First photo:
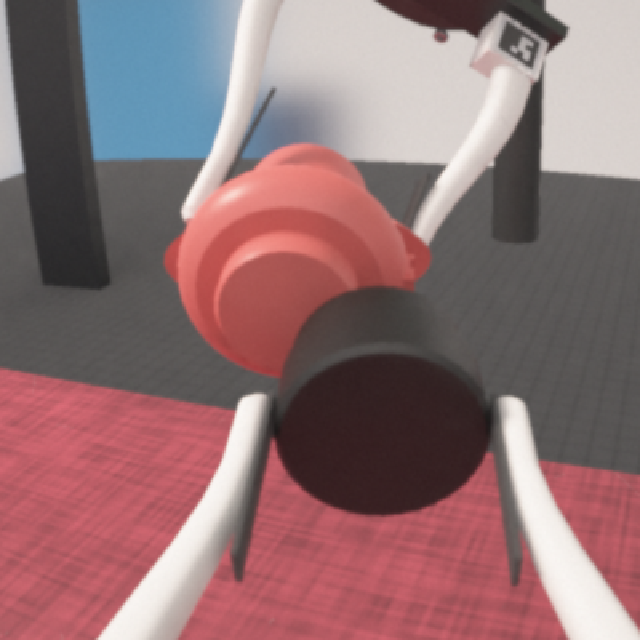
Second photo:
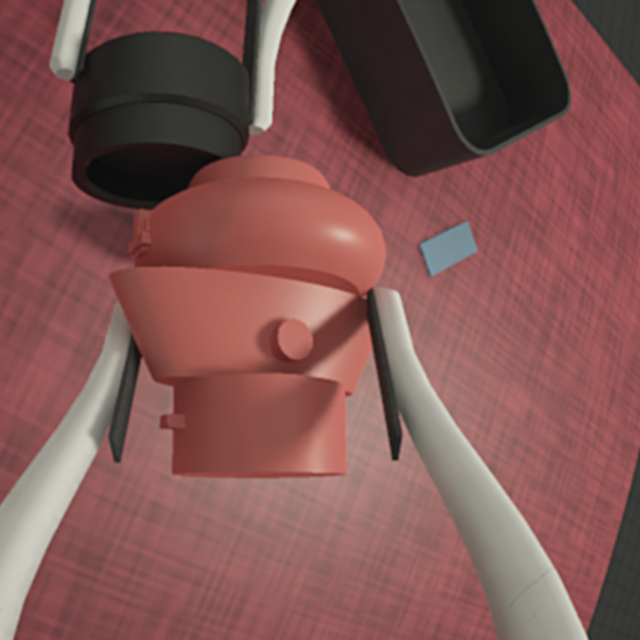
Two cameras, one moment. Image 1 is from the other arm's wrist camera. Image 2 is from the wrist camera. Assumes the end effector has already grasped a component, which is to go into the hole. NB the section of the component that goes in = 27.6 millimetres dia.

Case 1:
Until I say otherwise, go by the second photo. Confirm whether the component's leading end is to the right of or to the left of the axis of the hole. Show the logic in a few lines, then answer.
Leading end at [258, 186], hole at [155, 180]
Gap along the axis ≈ 1.7 mm
Pushed straight in, it lands at [258, 178]
Its miss has a component of 103.0 px to the right
Scale that way ≈ 5.06 px/mm
Offset = 103.0 / 5.06 = 20.4 mm
So: Right

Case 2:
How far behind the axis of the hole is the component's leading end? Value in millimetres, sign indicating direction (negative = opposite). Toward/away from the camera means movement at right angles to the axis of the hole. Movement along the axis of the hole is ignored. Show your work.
The second photo: leading end at [258, 186], hole at [155, 180]
The first photo: leading end at [285, 313], hole at [378, 364]
Let g be the gap along the axis, d the offset away from the second photo's camera, and s the offset to the right in the second photo
s ≈ 20.4 mm
In the second photo it looks 0.1 mm out along the axis: 0.92 g + 0.4 d - 0.03 s = 0.1
In the first photo it looks 10.7 mm out along the axis: 0.54 g - 0.74 d + 0.4 s = 10.7
Solving: g = 1.7 mm, d = -2.2 mm
So: -2.2

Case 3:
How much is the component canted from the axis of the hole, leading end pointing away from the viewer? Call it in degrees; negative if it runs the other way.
2
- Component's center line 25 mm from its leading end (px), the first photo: [296, 255]
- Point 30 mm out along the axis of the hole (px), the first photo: [374, 293]
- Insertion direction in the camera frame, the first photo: [0.04, 0.55, -0.83]
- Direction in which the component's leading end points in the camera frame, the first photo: [0.02, 0.58, -0.81]
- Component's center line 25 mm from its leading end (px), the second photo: [259, 309]
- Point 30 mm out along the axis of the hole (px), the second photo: [150, 328]
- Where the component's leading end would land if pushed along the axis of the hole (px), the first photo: [284, 318]
